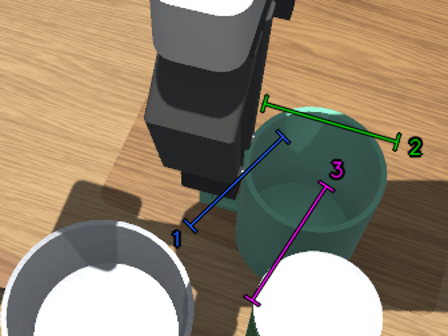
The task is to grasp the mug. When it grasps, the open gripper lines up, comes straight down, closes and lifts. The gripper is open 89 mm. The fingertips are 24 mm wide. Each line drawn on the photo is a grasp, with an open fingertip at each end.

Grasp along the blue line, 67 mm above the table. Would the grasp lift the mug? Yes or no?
No
